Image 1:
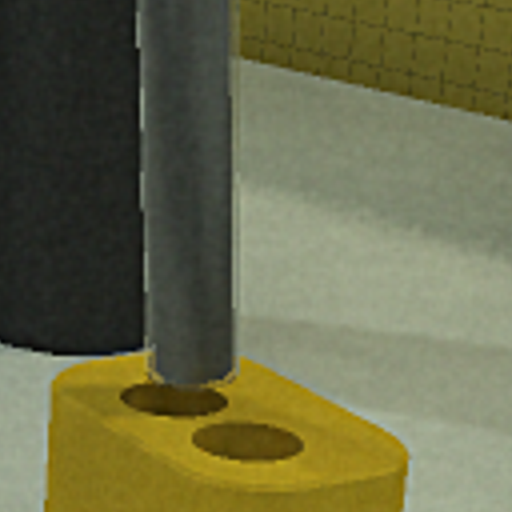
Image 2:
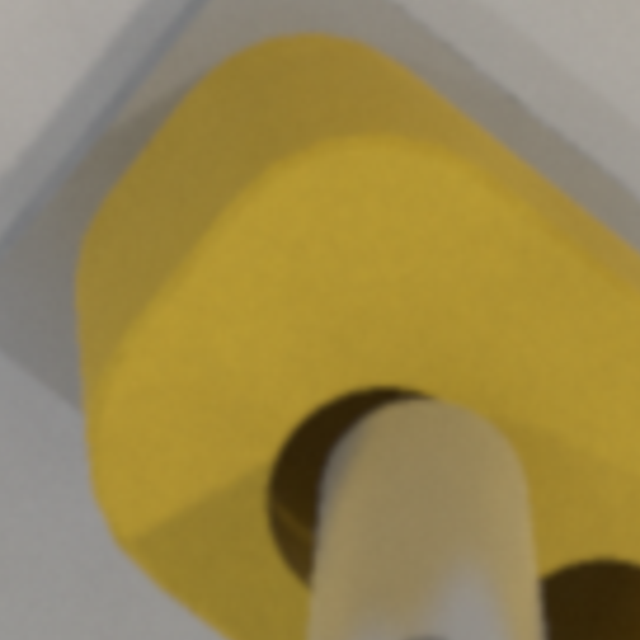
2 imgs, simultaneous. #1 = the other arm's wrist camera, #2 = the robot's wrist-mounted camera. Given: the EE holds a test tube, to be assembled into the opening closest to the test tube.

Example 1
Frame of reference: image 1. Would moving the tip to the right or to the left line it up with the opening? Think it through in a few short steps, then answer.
Tip at x=193, y=378, opening at x=173, y=399
Gap along the axis ≈ 3.2 mm
Pushed straight in, it lands at x=192, y=399
Its miss has a component of 18.3 px to the right
Scale that way ≈ 7.08 px/mm
Offset = 18.3 / 7.08 = 2.6 mm
Answer: Left
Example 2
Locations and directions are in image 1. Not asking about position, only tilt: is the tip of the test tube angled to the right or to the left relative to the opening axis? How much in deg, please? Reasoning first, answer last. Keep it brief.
Tip at x=193, y=378
50 mm back along its center line: x=187, y=19
If it were straight, that would be at x=221, y=20
The difference has a component of 33.7 px to the left
At about 7.58 px/mm, that's 33.7 / 7.58 = 4.4 mm
Its back end leans asin(4.4 / 50) = 5° that way, so its tip points to the right
Answer: Right, 5°
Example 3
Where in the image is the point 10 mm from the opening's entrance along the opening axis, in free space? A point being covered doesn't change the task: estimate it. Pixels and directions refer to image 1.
x=178, y=331
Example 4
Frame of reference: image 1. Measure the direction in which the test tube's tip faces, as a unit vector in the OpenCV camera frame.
[0.06, 0.92, 0.39]
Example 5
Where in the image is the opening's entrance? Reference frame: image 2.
x=382, y=500
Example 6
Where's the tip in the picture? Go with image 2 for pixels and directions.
x=424, y=496
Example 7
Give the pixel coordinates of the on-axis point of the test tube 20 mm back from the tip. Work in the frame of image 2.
x=425, y=570
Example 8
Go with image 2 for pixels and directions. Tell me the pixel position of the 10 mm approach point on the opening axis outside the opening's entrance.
x=396, y=534
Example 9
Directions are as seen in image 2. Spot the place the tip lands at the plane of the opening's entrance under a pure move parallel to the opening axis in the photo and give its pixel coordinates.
x=419, y=486
